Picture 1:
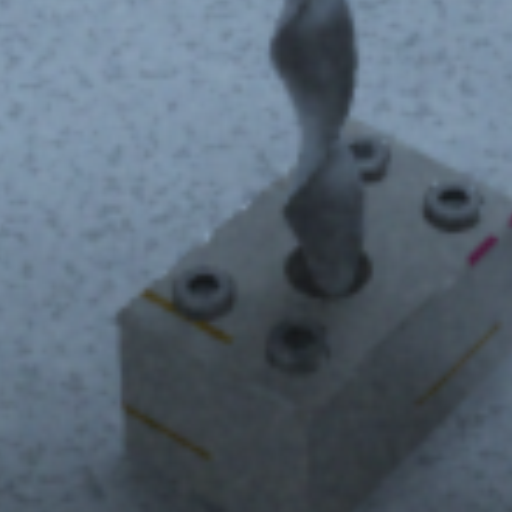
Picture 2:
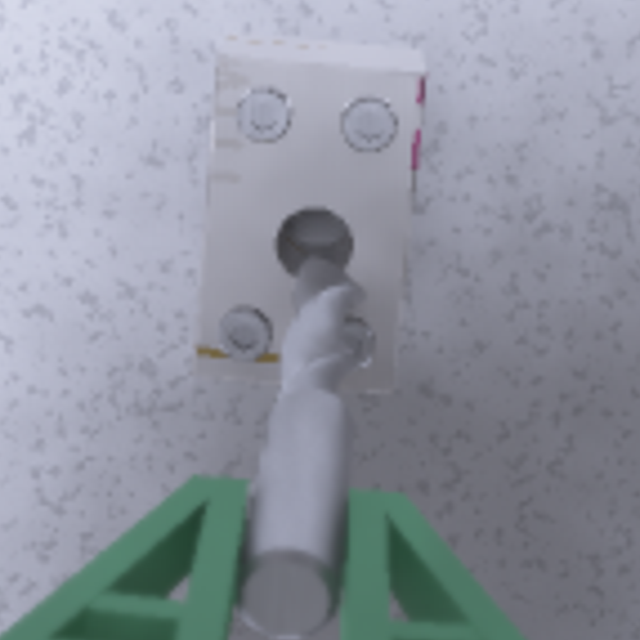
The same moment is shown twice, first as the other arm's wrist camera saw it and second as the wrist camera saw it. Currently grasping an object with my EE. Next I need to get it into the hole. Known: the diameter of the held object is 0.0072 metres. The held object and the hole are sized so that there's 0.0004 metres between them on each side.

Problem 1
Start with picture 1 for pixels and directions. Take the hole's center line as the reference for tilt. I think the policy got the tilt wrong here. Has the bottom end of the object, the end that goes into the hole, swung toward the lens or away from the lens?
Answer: away
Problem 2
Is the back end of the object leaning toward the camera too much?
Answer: Yes
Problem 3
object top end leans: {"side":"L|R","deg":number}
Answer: {"side":"L","deg":4}
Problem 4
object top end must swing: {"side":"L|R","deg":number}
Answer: {"side":"R","deg":4}
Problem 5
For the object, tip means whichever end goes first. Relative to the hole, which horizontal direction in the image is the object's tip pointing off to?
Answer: Right
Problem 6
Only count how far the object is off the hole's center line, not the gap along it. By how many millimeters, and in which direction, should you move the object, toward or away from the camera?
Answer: 3.5 mm away from the camera
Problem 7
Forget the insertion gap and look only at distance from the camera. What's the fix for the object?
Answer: Move it away from the camera.
